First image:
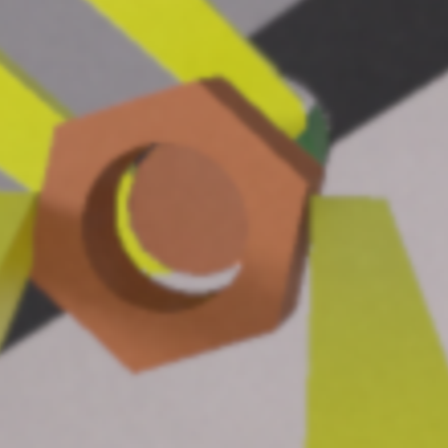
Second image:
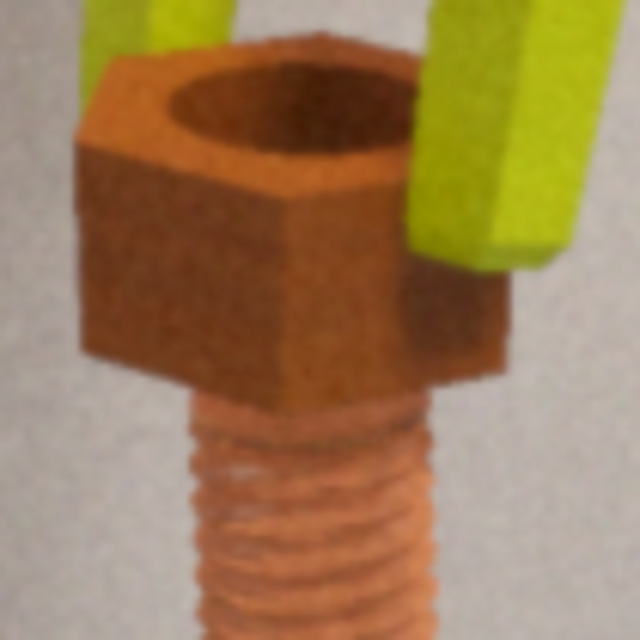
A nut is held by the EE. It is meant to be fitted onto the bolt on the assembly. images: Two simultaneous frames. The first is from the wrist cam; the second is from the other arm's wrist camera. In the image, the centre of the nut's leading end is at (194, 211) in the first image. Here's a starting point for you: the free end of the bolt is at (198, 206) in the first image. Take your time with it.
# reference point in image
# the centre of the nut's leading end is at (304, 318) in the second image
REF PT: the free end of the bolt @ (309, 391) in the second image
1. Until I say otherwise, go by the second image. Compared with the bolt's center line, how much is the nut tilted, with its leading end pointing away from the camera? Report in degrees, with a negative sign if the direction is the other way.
5
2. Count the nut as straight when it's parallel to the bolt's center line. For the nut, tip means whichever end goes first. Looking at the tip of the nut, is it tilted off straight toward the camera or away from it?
Away
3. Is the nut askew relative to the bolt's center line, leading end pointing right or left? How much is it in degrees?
left, 2°
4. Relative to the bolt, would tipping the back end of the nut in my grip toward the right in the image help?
No
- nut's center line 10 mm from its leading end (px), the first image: (164, 227)
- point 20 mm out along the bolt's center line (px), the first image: (162, 243)
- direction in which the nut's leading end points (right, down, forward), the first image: [0.14, -0.02, 0.99]
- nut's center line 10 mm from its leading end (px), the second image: (305, 111)
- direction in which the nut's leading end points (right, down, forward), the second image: [-0.05, 0.88, 0.47]
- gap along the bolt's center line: 4 mm
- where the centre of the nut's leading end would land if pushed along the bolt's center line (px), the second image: (307, 390)
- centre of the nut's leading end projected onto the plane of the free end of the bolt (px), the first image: (199, 206)
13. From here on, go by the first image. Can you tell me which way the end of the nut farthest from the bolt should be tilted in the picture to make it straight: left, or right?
Right
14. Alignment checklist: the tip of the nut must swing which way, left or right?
left
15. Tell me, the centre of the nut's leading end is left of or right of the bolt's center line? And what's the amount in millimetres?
0 mm
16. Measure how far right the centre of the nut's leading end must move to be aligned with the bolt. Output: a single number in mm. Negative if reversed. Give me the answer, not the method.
0
